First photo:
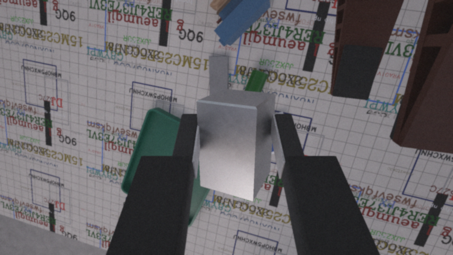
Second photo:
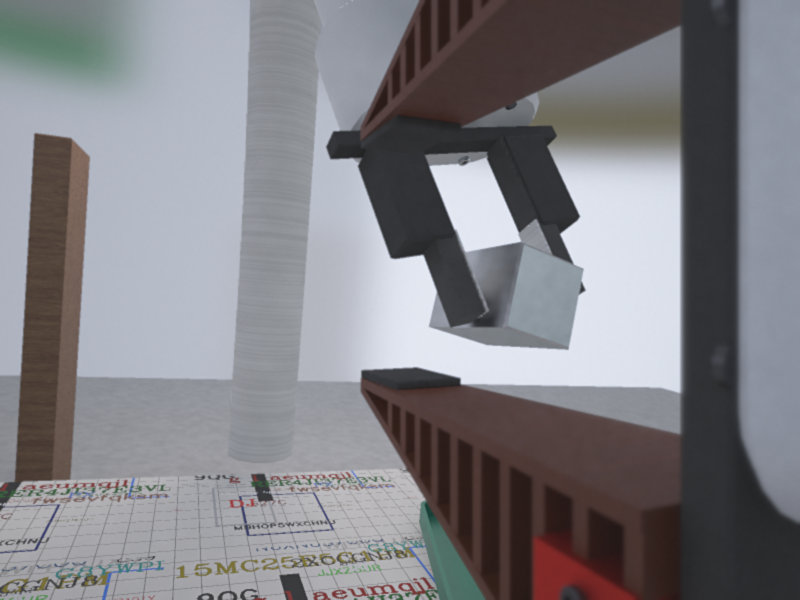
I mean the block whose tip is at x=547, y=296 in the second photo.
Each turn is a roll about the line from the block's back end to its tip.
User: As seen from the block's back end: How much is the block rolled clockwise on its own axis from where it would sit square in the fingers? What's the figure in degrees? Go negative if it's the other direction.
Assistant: -25
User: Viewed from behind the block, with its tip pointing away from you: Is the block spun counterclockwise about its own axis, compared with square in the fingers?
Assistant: yes
